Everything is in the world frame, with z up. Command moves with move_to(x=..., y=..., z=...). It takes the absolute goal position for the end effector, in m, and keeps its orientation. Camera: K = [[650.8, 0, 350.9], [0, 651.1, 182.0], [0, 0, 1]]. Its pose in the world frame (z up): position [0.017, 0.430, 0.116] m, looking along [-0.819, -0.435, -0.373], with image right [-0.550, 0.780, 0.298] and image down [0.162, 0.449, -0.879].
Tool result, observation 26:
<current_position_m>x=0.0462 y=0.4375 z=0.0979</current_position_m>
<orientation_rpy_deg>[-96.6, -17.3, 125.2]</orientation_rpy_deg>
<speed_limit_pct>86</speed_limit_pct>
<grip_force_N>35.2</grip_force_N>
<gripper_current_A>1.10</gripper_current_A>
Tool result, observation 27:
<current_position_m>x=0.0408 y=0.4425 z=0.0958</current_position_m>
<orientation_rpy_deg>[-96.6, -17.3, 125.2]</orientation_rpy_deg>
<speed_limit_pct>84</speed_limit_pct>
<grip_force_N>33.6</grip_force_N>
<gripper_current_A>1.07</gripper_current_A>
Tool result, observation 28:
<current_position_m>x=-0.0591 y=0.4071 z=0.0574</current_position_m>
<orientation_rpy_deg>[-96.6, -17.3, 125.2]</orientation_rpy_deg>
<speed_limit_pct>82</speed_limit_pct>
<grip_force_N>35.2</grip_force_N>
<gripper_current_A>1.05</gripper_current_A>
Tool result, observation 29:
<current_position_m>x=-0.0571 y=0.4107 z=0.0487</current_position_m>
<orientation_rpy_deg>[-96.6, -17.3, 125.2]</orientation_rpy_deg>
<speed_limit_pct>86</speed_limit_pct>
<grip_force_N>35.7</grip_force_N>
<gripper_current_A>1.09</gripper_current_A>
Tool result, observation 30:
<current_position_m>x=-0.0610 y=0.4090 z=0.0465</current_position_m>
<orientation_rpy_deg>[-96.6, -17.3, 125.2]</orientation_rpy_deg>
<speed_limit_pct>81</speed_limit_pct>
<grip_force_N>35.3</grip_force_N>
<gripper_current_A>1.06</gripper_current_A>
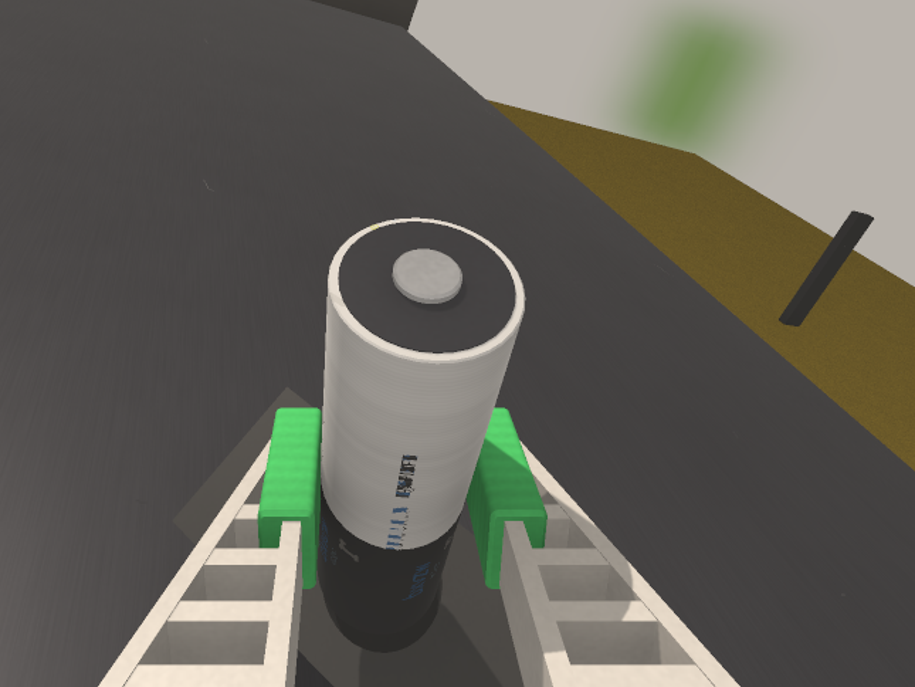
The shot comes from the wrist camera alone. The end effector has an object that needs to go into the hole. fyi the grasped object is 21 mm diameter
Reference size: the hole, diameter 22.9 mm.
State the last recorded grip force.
35.3 N

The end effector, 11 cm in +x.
move_to(x=0.0490, y=0.4090, z=0.0465)
